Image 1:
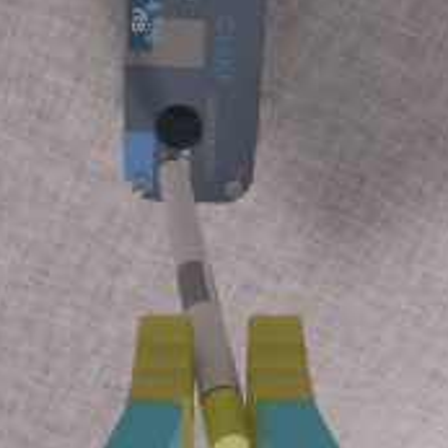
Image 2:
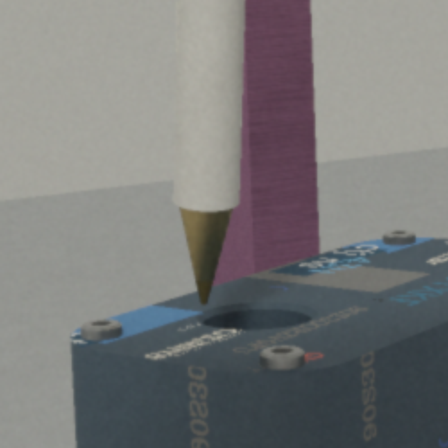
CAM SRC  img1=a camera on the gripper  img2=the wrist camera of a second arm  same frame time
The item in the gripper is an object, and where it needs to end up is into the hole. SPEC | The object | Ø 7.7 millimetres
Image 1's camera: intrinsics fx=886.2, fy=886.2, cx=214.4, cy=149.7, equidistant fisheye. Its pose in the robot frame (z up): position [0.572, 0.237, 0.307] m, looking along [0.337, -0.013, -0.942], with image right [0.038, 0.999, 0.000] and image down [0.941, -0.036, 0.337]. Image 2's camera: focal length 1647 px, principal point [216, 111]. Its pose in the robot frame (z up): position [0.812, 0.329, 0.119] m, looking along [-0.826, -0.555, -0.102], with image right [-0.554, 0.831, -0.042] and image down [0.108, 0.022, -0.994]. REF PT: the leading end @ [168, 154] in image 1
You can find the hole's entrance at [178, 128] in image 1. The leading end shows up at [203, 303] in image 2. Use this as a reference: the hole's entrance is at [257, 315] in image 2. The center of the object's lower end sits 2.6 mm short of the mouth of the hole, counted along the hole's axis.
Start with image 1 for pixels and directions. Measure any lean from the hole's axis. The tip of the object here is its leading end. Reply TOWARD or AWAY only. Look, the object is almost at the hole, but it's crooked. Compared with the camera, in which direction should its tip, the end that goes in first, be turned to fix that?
AWAY

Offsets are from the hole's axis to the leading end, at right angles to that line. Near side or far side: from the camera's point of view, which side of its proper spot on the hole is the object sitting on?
Far side

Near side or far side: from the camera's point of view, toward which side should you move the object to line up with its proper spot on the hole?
Near side

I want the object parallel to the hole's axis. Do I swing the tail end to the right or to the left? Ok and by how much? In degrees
left, 8 deg

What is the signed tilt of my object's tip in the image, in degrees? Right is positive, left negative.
-8°
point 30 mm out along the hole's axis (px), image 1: [174, 166]
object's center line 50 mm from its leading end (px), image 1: [187, 243]
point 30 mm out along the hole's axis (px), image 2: [247, 65]
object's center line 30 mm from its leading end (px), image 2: [209, 52]
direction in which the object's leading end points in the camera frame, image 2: [-0.02, 0.97, 0.23]
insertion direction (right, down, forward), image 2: [0.04, 0.99, 0.10]
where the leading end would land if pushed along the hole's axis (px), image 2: [204, 325]
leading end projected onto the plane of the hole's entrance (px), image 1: [169, 151]

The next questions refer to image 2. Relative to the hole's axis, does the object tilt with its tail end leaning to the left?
no
